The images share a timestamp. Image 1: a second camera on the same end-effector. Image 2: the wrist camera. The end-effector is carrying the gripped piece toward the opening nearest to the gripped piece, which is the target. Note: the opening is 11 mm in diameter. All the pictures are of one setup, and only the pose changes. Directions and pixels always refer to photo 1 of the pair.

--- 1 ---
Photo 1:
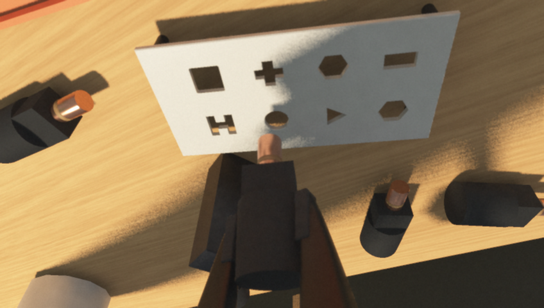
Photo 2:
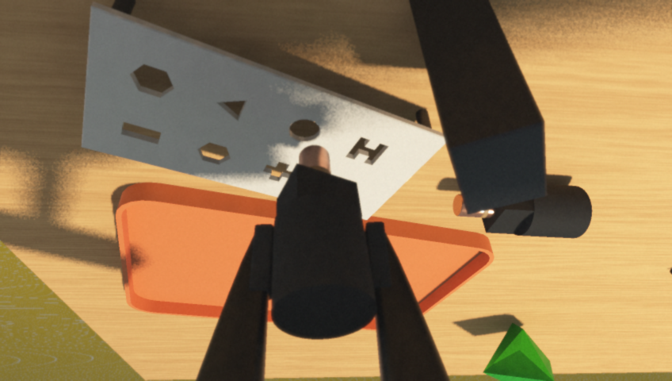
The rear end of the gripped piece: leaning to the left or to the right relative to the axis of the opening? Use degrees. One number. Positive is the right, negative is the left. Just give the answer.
3
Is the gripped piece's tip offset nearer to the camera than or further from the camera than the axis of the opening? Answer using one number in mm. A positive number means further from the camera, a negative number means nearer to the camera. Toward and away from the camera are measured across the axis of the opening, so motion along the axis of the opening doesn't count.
2
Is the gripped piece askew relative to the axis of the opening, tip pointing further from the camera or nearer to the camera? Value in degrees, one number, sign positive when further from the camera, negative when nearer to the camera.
-9
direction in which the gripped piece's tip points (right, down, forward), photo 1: [-0.03, -0.82, 0.57]
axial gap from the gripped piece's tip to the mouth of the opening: 11 mm

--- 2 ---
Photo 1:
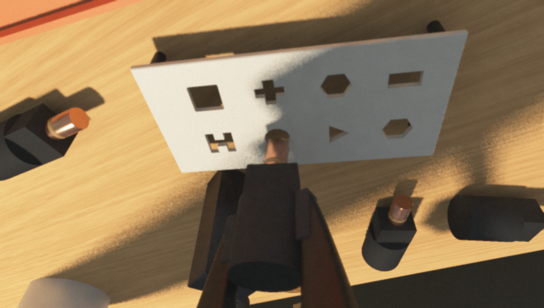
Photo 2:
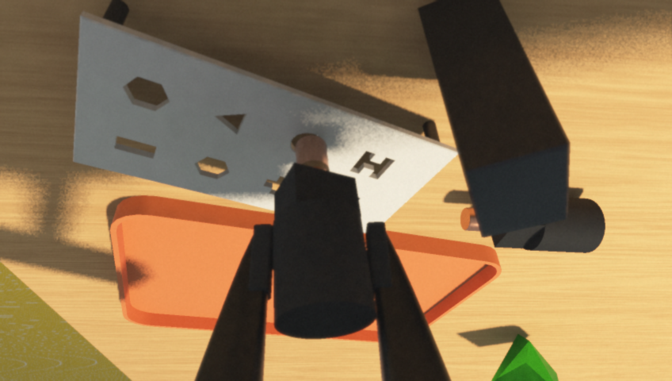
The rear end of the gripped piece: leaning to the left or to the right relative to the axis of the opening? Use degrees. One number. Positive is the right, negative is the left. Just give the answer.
-3
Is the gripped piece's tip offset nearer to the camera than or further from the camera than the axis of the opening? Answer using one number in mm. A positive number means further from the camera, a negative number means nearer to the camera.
2
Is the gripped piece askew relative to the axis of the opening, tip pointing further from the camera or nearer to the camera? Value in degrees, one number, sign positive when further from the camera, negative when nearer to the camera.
-2
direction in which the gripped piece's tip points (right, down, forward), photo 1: [0.08, -0.75, 0.66]
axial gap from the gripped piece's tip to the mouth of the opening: 2 mm

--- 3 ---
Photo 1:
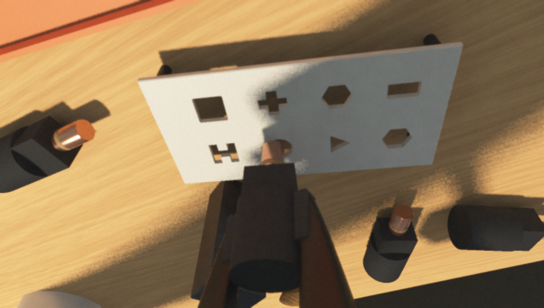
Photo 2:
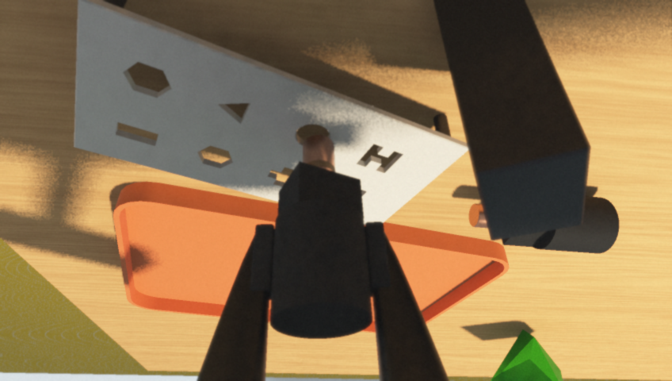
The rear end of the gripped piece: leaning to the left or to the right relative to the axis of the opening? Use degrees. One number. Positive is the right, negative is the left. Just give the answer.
-1
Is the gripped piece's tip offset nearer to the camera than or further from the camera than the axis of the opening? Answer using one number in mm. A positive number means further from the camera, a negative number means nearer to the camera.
-1
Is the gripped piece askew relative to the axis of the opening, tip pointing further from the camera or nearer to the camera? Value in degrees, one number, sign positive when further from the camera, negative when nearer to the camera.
-2
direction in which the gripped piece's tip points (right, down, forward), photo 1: [0.03, -0.72, 0.69]
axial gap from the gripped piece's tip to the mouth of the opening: 1 mm

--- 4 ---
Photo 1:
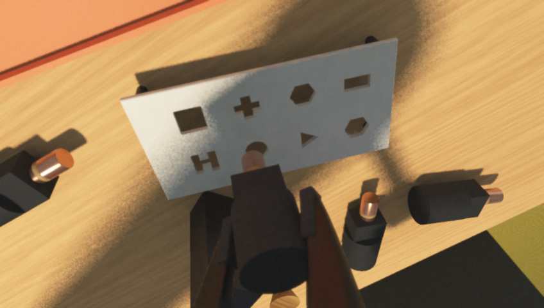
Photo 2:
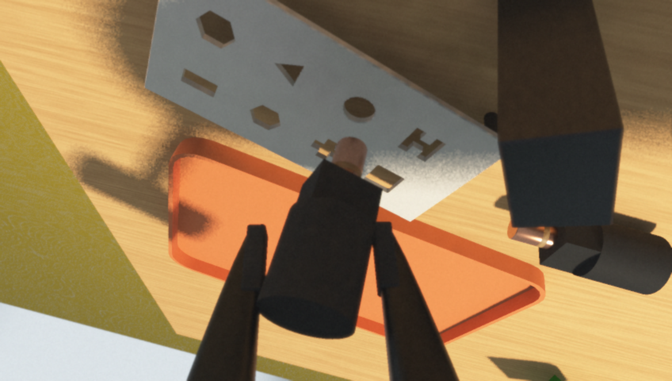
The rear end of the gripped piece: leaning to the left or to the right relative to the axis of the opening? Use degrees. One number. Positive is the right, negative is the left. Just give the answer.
0
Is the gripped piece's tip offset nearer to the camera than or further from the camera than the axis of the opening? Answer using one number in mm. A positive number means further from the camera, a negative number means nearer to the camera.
-5
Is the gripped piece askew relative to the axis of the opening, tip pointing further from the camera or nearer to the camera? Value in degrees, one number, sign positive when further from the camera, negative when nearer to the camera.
0
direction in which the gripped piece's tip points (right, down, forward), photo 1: [-0.18, -0.61, 0.77]
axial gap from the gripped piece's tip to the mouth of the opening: 12 mm

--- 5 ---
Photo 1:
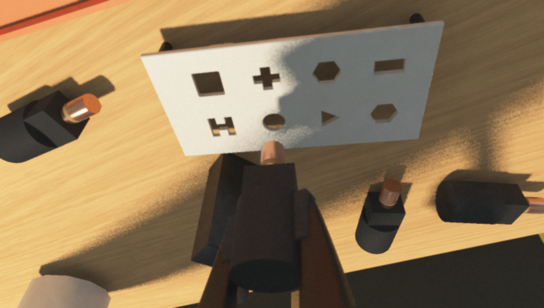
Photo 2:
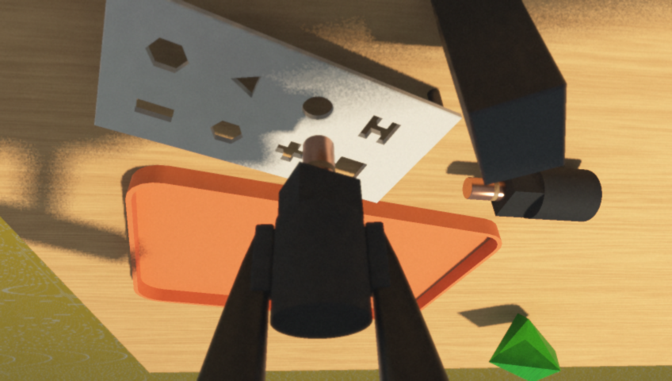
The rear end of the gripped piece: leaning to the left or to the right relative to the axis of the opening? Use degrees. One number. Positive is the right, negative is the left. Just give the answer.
0
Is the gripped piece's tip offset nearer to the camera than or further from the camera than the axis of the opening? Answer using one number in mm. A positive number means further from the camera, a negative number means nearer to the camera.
0
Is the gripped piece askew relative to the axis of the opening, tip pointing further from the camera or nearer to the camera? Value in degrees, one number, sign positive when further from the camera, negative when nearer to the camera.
0
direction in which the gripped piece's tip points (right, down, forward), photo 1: [0.03, -0.72, 0.69]
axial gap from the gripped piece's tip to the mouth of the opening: 17 mm
